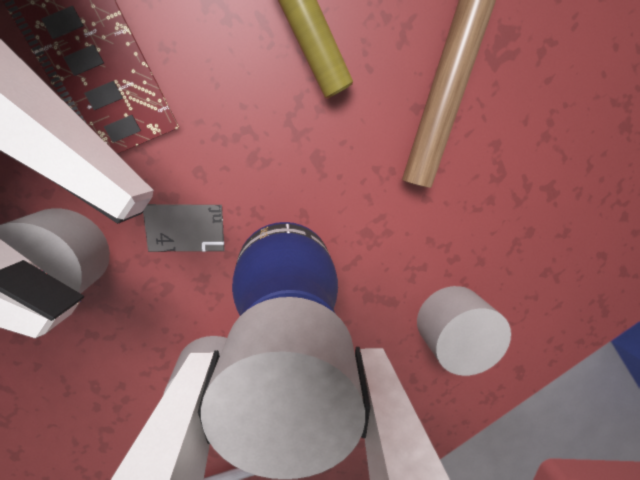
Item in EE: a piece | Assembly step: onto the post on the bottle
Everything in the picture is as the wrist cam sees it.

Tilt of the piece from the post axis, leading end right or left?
right
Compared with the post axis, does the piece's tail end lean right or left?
left
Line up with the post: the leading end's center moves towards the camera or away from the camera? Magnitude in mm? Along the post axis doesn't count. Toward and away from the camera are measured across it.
1.1 mm away
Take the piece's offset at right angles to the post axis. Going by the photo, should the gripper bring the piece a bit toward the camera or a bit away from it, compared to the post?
A bit away from the camera, 1.1 mm.
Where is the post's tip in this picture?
(289, 337)
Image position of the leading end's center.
(290, 353)
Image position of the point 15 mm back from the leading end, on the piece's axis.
(286, 387)
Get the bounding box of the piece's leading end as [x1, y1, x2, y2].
[226, 296, 352, 403]
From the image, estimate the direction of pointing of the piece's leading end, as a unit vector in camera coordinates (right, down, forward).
[-0.01, -0.33, 0.94]
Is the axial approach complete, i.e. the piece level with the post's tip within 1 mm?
no
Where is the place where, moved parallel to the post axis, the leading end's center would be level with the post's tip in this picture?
(288, 334)
